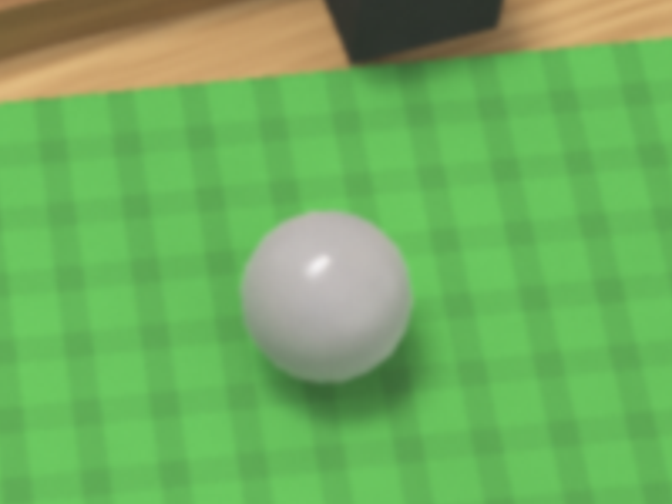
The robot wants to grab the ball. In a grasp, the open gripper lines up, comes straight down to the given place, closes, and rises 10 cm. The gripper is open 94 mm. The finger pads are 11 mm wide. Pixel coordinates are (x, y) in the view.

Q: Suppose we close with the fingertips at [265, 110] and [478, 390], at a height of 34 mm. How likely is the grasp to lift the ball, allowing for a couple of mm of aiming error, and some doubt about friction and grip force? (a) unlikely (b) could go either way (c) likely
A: b
